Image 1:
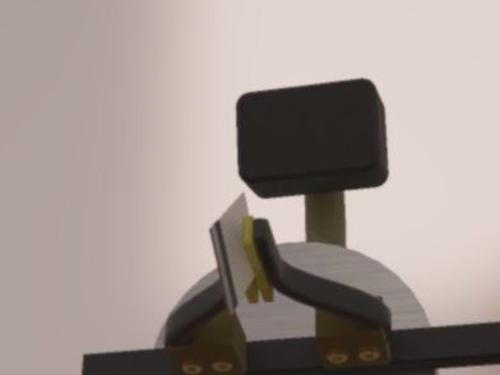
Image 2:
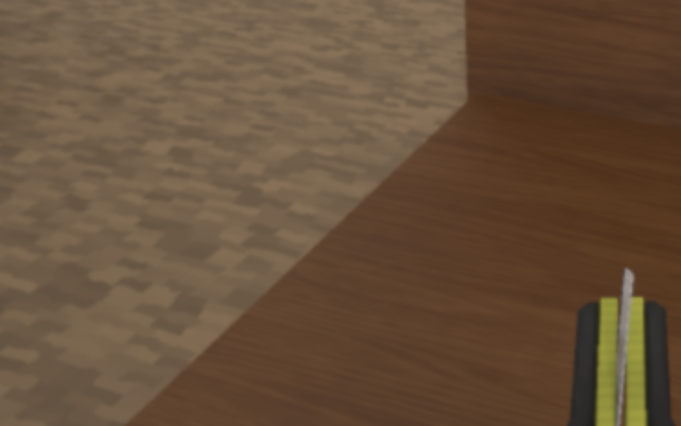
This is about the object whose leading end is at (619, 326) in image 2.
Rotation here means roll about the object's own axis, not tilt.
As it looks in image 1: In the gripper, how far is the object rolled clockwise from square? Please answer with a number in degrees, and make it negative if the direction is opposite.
-5

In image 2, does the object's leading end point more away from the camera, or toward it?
Away

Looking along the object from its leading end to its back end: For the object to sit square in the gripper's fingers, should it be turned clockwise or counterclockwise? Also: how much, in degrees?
Clockwise, 5°
